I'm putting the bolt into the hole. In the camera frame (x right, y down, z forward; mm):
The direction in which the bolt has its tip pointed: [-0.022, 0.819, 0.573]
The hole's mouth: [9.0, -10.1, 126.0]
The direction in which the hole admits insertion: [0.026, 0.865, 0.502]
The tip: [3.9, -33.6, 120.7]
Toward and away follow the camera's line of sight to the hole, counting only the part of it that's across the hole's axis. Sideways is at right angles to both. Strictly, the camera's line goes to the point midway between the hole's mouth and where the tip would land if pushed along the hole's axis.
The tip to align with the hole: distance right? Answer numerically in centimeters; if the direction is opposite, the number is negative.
0.48
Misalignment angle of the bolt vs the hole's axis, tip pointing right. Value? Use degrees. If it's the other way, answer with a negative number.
-3
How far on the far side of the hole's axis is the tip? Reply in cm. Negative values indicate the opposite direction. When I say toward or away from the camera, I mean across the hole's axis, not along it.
0.70
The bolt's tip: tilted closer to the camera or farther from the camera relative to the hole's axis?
Farther
